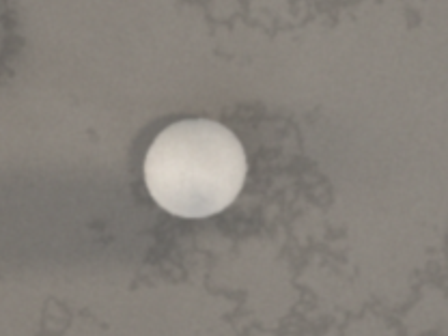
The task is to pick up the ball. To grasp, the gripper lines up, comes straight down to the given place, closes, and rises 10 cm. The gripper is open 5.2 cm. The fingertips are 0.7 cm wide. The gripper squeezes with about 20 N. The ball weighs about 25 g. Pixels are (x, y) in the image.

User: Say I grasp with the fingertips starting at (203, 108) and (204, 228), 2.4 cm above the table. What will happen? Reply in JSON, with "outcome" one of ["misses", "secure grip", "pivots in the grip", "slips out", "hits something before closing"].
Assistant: {"outcome": "secure grip"}
